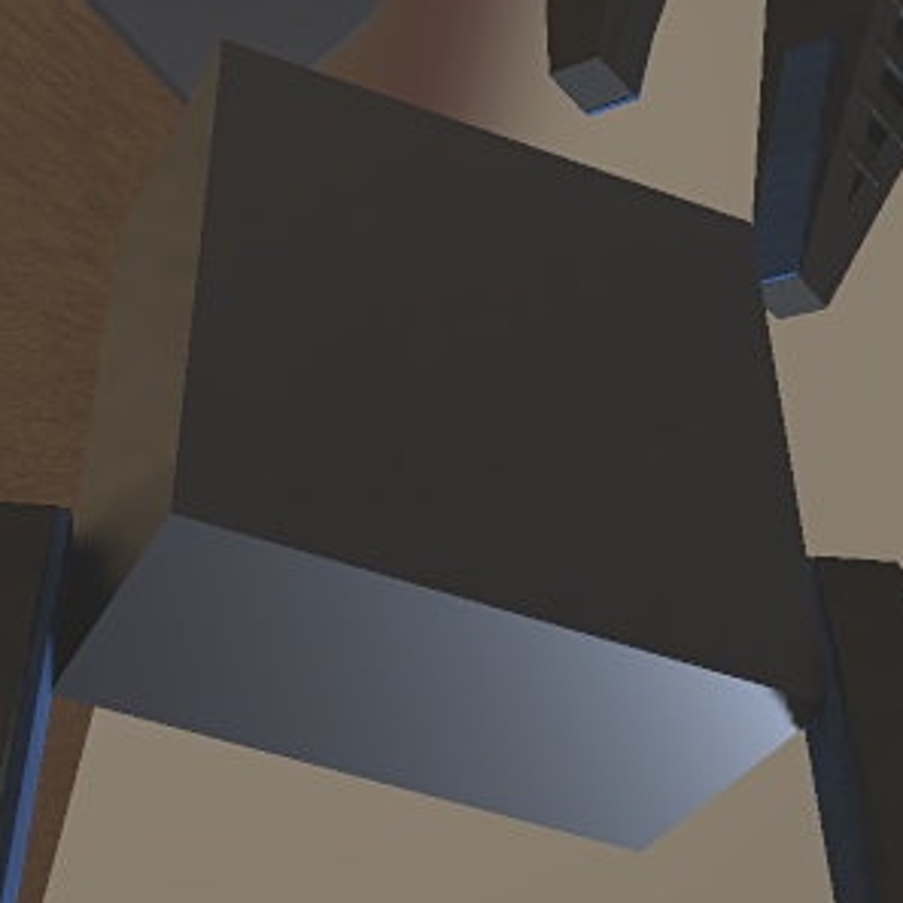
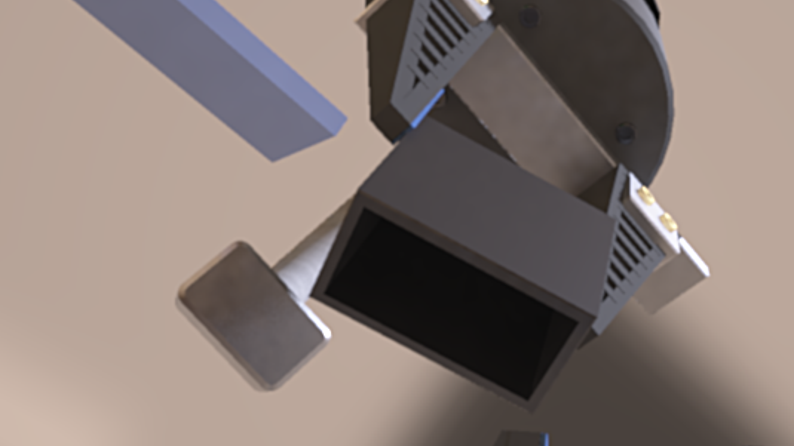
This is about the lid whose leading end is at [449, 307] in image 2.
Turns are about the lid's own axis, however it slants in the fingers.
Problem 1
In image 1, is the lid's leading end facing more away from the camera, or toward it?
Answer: away

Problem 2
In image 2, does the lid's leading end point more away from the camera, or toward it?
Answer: toward

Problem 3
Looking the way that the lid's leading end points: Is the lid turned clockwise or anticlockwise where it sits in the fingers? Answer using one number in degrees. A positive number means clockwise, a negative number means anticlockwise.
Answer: 22

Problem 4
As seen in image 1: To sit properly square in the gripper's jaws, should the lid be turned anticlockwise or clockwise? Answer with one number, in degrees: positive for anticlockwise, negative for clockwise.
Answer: 22
